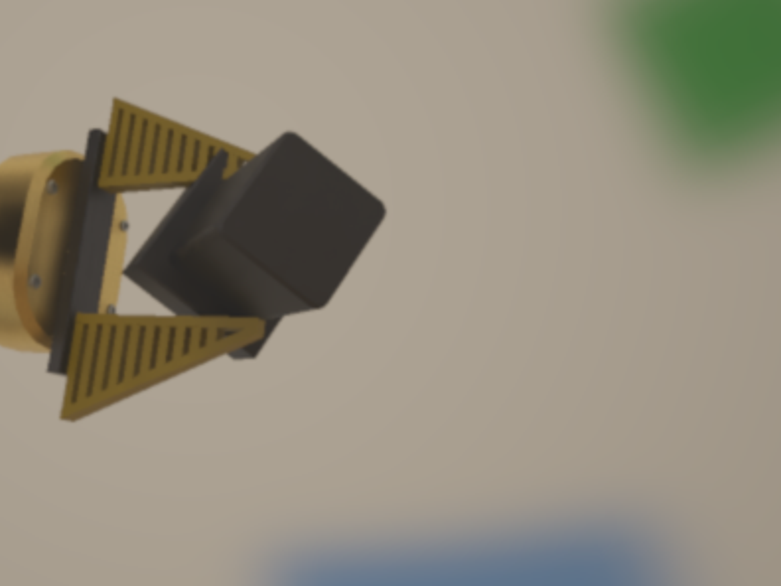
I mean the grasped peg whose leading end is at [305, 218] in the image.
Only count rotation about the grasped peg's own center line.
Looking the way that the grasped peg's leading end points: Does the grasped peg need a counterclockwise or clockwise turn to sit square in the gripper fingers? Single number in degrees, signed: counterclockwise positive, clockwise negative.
-28
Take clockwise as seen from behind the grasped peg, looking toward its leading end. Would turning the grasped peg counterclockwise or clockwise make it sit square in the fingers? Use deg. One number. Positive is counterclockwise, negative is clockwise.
-28
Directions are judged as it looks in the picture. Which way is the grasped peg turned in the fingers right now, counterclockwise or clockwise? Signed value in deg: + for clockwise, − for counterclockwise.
28
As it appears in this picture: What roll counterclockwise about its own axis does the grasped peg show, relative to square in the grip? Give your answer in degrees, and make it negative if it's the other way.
-28
